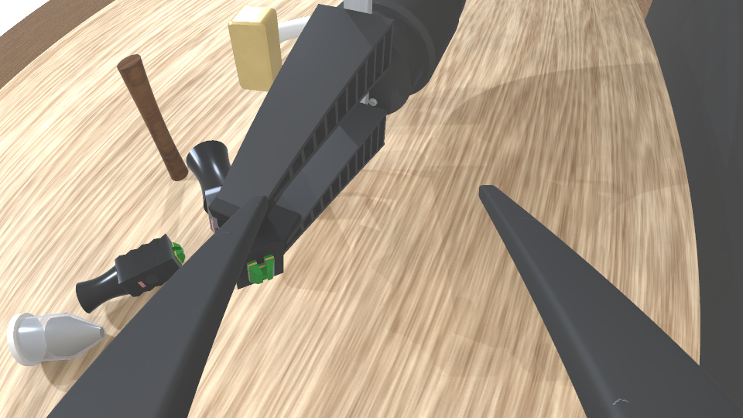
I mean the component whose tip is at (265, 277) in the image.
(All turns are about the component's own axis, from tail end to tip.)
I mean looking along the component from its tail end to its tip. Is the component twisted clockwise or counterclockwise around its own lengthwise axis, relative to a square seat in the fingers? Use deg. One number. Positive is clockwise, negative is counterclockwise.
-13
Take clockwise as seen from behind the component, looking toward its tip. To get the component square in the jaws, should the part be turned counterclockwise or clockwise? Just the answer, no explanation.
Clockwise
